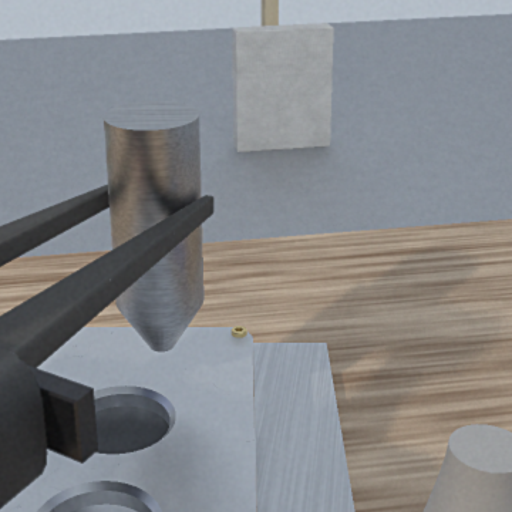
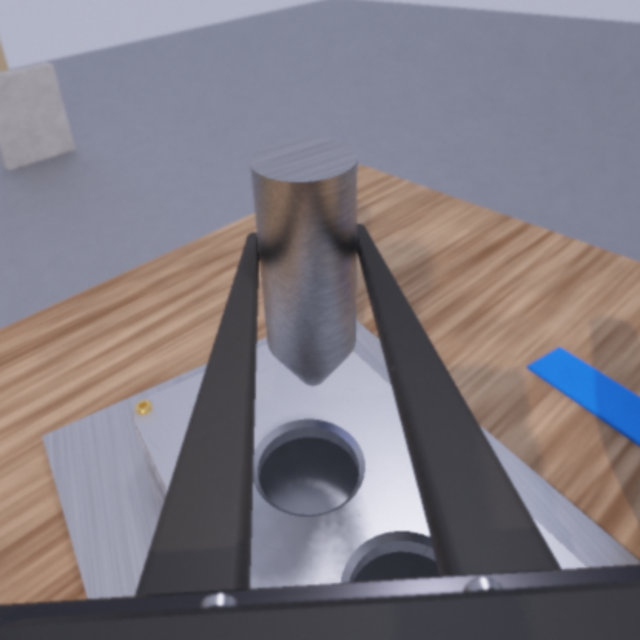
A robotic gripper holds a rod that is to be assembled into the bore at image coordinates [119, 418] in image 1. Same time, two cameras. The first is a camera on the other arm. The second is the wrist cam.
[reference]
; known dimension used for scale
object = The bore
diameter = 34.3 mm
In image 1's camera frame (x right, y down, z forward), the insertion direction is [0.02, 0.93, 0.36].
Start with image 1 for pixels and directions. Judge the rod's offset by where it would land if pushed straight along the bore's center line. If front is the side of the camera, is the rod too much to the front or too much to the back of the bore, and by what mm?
Too much to the back, 14.3 mm.

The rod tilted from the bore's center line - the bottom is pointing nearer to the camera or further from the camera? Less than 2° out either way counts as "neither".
neither
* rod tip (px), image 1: (162, 345)
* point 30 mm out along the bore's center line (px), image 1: (113, 340)
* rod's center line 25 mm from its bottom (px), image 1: (159, 281)
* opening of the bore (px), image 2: (307, 463)
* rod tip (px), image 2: (313, 376)
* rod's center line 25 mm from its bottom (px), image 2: (310, 321)
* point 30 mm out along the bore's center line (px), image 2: (302, 398)
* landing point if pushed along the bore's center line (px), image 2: (315, 414)
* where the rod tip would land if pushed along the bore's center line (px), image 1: (164, 390)

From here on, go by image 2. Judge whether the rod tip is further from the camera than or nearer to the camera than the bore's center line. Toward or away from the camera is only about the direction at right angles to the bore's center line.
further

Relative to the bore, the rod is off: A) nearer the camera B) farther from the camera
B

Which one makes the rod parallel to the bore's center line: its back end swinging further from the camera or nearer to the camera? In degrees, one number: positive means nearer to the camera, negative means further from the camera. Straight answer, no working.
-1
